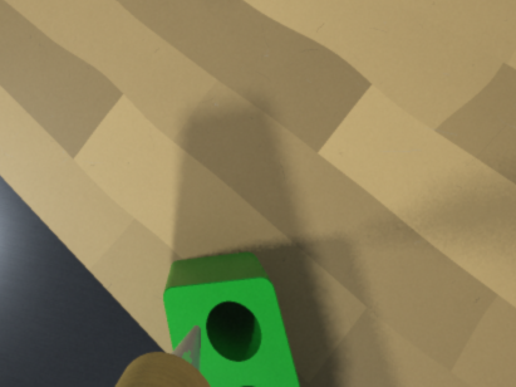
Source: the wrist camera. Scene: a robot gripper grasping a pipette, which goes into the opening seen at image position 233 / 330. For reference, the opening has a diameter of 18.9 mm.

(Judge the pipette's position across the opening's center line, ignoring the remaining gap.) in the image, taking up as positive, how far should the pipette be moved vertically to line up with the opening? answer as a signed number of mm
-11 mm
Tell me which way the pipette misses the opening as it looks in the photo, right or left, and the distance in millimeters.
Left, 12 millimeters
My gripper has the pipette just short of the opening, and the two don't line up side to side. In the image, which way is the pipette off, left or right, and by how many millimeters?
Left, 12 mm
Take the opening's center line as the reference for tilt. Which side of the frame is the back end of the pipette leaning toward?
Left
